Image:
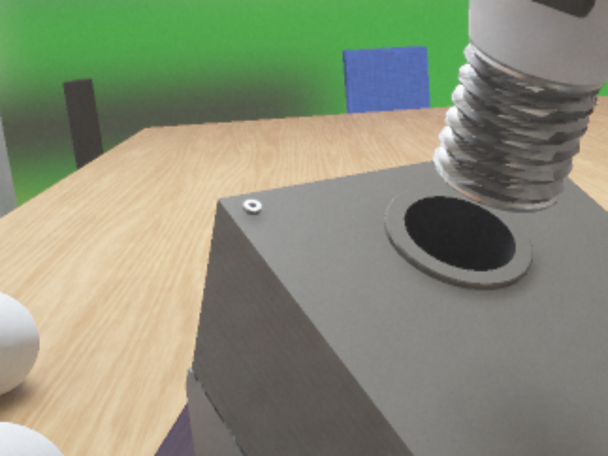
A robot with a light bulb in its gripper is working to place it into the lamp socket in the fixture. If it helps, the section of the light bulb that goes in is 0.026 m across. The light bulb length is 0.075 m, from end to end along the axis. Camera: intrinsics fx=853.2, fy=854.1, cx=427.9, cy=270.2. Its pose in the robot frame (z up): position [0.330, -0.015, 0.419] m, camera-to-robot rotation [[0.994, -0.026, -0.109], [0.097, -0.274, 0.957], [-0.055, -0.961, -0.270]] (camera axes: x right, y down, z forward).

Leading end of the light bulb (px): (496, 179)
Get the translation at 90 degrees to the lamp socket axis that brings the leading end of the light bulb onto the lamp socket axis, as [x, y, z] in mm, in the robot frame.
[1.1, 20.9, 8.1]
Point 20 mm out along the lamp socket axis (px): (487, 161)
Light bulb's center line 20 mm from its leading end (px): (529, 83)
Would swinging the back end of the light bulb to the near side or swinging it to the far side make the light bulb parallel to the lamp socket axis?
Near side
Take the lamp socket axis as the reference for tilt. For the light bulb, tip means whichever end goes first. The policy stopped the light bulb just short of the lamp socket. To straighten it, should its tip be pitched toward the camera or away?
Its tip should be pitched away from the camera.
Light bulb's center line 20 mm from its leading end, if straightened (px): (532, 88)
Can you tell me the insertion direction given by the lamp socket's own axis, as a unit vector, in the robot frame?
[-0.36, 0.35, -0.86]
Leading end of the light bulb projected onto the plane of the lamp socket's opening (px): (451, 292)
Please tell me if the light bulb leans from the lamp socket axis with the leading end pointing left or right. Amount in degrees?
Right, 2.5 degrees
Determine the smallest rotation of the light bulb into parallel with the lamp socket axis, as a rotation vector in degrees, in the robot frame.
[5, 2, -1]
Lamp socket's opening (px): (460, 231)
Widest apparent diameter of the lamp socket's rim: 117 px
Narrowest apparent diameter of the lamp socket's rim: 66 px
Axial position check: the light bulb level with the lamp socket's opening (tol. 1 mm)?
No
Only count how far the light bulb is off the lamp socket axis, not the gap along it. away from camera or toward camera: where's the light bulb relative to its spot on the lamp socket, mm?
toward camera, 22.3 mm
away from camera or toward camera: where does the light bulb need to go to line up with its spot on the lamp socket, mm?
away from camera, 22.3 mm
